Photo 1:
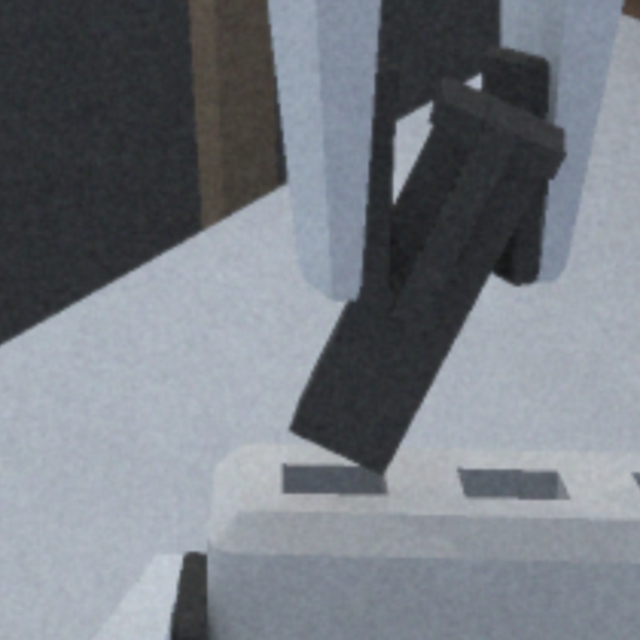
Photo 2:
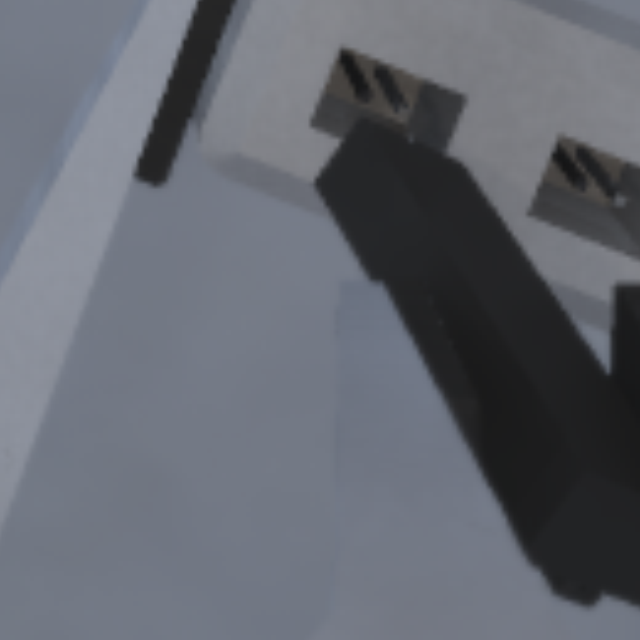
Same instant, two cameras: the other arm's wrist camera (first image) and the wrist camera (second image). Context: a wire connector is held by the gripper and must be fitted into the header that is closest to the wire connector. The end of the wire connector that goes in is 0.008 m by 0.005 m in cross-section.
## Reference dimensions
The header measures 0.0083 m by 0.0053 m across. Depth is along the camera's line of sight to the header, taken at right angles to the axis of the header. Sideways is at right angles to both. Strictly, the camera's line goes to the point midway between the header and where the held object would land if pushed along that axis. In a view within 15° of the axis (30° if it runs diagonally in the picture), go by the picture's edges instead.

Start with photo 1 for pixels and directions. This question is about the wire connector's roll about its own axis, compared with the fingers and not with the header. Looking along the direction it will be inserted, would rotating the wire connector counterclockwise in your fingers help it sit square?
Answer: Yes

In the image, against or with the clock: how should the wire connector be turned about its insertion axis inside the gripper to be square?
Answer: against the clock
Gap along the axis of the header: 4 mm

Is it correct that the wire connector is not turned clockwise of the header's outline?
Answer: No

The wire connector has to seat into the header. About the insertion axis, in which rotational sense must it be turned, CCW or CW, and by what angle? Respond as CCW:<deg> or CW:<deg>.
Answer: CCW:9
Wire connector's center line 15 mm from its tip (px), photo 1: (418, 282)

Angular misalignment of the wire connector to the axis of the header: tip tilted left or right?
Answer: Left

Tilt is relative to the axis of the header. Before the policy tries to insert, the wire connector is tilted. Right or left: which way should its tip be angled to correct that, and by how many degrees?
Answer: Right, 21 degrees
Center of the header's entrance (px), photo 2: (388, 111)
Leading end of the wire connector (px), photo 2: (386, 169)
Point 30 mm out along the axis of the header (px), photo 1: (347, 110)

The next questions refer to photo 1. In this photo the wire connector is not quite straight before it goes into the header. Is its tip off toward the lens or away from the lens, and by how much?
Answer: Away from the lens, 12°

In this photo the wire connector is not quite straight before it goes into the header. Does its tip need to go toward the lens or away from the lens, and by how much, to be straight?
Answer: Toward the lens, 12°
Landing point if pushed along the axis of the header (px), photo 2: (376, 148)
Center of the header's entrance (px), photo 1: (334, 479)
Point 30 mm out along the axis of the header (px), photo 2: (479, 280)
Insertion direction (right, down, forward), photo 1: [-0.03, 0.99, 0.15]
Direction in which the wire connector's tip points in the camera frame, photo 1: [-0.38, 0.86, 0.34]

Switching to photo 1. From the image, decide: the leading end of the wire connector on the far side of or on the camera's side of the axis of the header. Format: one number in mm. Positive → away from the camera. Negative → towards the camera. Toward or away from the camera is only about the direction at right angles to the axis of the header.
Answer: -2

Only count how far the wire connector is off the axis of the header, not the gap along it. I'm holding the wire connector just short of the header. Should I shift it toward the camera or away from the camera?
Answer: I should shift it away from the camera.
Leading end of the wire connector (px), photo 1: (339, 438)
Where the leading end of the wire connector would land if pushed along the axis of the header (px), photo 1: (337, 492)

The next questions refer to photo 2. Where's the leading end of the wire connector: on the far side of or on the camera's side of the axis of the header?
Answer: Far side

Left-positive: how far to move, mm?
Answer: -2 mm

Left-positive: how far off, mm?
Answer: 2 mm
